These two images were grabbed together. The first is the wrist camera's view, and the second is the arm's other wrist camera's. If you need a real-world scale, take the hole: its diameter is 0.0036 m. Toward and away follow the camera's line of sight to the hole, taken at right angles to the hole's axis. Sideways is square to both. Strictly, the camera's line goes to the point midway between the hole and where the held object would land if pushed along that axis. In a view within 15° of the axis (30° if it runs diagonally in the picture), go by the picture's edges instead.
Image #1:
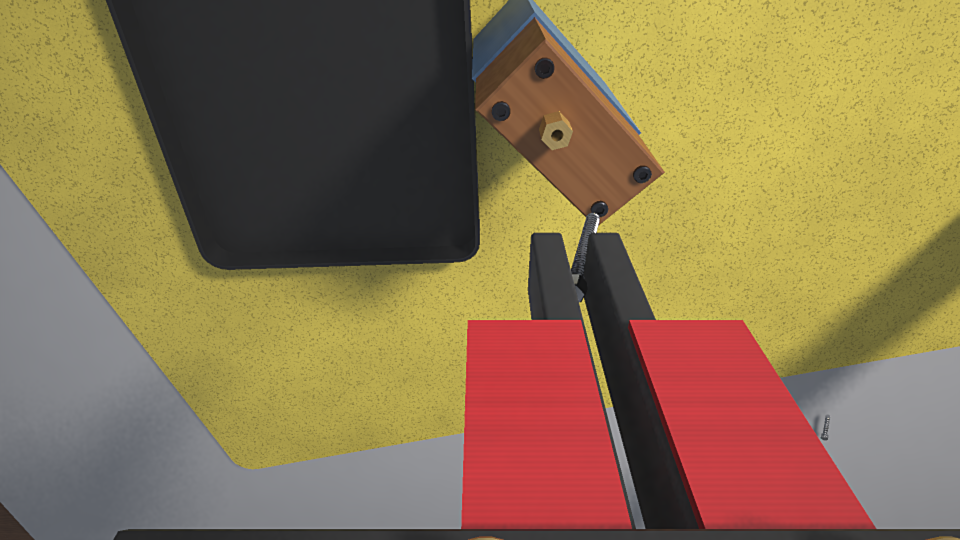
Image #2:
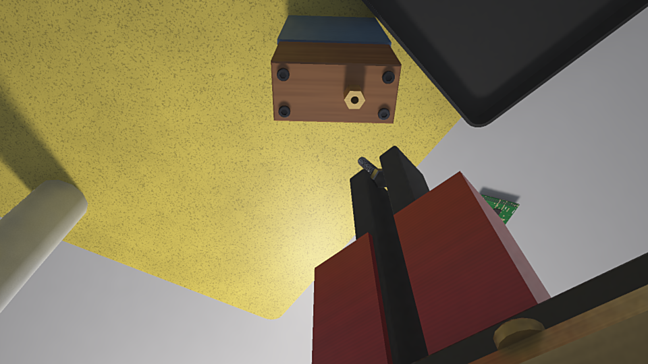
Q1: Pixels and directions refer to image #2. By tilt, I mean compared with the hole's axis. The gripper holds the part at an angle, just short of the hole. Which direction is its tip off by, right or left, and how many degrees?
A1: Left, 11 degrees
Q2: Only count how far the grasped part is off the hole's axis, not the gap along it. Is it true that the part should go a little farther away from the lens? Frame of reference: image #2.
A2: No
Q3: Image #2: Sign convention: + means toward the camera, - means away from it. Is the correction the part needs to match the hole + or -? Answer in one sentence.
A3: The correction is +.
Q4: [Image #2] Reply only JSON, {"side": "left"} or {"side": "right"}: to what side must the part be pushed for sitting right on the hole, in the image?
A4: {"side": "right"}
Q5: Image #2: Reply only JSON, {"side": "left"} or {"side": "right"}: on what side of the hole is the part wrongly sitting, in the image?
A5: {"side": "left"}
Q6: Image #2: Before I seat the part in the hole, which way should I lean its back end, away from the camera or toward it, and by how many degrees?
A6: Away from the camera, by 17 degrees.
